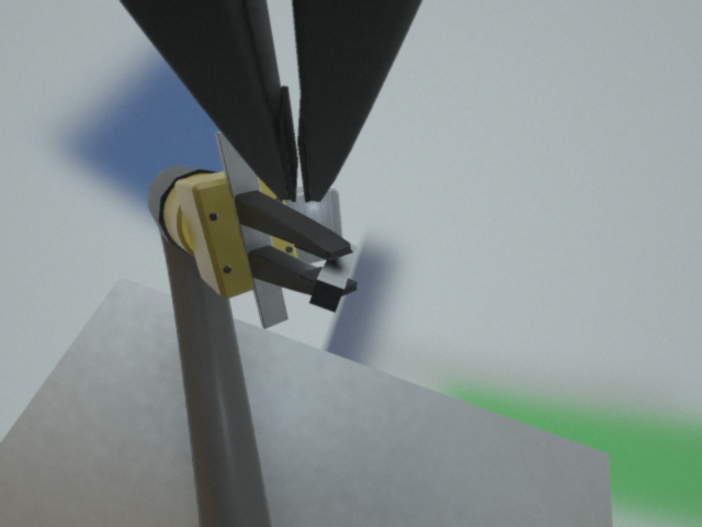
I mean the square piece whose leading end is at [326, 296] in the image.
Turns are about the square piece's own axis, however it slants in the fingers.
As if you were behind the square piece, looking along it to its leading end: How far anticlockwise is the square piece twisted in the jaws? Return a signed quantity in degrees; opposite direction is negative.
+27

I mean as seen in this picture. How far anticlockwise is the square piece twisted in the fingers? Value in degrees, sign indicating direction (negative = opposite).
-27

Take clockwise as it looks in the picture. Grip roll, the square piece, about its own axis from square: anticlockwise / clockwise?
clockwise

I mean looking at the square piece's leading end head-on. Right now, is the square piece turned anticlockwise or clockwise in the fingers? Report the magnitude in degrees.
clockwise, 27 degrees
